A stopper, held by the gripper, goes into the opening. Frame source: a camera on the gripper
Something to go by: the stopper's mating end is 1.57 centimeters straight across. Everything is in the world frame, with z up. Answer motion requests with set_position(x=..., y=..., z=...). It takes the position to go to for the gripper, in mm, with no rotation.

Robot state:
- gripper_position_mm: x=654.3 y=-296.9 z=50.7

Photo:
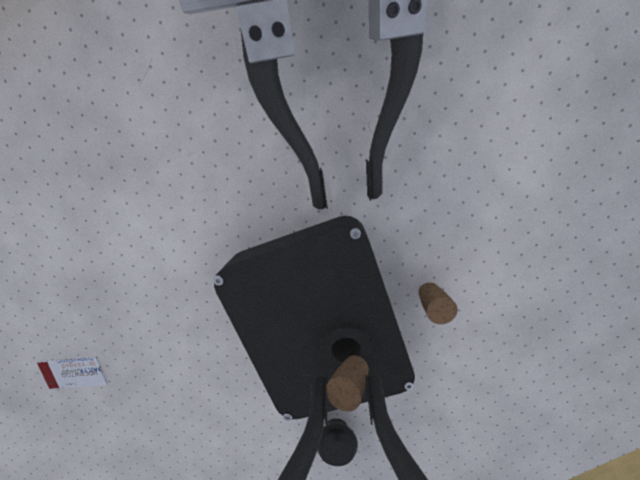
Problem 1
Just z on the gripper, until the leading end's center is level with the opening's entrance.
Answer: set_position(x=654.3, y=-296.9, z=43.4)
